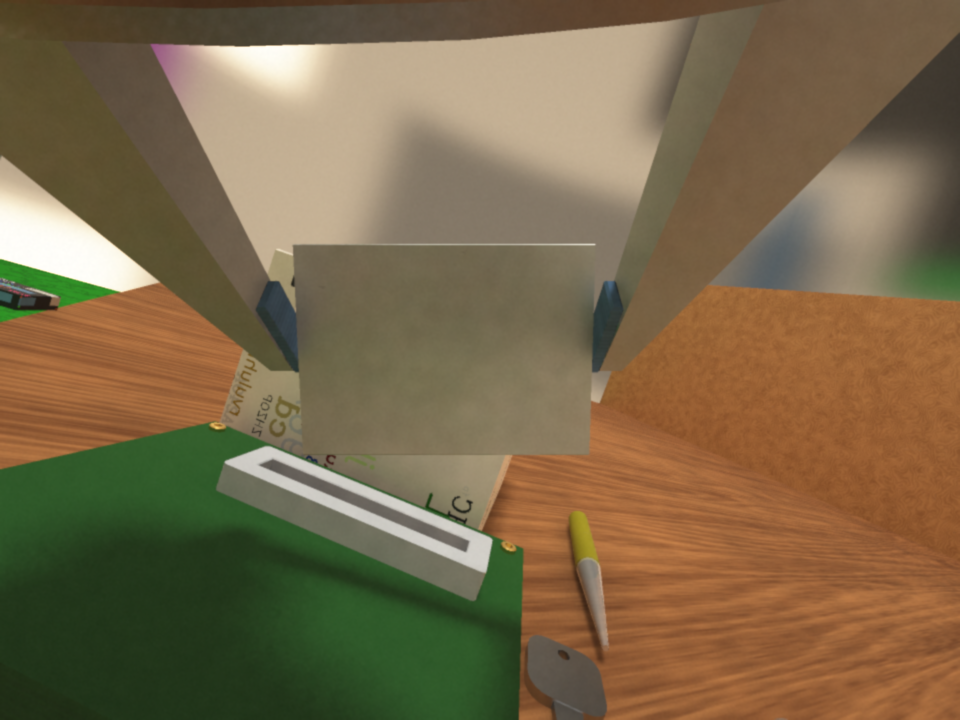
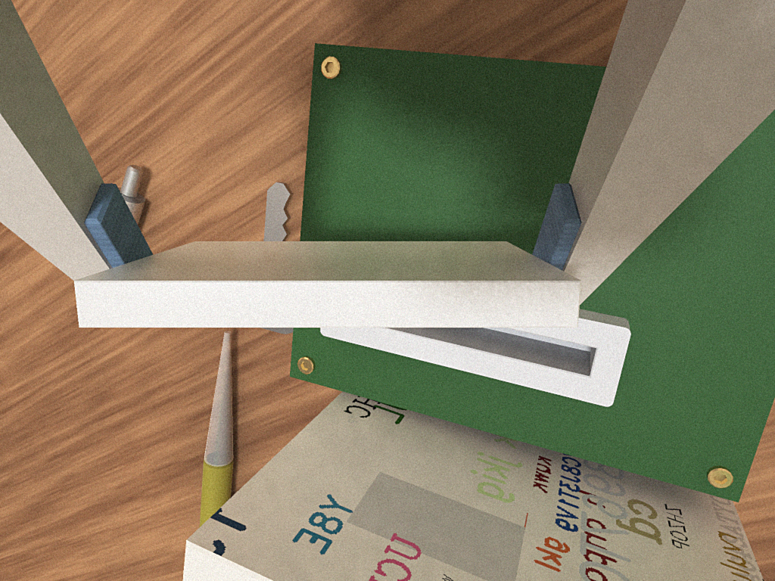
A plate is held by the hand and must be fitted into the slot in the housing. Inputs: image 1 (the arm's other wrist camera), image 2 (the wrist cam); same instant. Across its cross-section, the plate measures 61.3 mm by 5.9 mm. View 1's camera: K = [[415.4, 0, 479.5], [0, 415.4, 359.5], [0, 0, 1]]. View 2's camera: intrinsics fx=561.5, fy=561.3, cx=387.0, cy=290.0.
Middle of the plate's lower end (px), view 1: (447, 450)
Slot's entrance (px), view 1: (364, 502)
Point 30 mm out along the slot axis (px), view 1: (399, 402)
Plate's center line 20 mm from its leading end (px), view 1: (446, 360)
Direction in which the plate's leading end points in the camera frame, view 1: [0.00, 0.99, 0.11]
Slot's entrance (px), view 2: (460, 332)
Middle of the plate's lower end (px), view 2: (351, 255)
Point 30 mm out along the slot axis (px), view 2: (426, 377)
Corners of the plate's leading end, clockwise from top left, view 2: (195, 241), (505, 241), (504, 270), (197, 270)
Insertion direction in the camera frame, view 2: [0.34, -0.23, 0.91]
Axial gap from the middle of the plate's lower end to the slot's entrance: 28.5 mm
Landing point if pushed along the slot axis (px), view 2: (397, 236)
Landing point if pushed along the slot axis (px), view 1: (405, 567)
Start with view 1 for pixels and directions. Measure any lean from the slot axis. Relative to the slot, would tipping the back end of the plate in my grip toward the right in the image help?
Yes
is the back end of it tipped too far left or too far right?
left
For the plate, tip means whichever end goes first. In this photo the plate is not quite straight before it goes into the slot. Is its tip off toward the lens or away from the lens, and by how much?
Away from the lens, 2°
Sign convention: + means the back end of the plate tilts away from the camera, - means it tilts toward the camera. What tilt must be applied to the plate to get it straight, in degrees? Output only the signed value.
+2
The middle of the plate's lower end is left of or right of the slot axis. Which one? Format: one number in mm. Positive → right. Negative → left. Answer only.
15.0
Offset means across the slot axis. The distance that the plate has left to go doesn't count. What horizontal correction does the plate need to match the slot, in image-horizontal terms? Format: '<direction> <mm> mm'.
left 15.0 mm
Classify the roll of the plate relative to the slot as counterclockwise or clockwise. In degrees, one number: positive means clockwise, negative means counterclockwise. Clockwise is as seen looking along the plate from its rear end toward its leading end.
-8
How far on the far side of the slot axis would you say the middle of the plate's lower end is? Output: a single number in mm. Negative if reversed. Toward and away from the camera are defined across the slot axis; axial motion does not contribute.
-23.9
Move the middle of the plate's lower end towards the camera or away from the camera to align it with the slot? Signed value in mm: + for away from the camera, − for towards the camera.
23.9
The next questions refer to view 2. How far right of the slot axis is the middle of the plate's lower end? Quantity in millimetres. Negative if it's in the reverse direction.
-16.5
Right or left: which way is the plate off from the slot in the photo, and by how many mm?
Left, 16.5 mm
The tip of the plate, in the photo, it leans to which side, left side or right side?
left
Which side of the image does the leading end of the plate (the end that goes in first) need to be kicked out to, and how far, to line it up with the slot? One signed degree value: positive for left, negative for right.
-20°
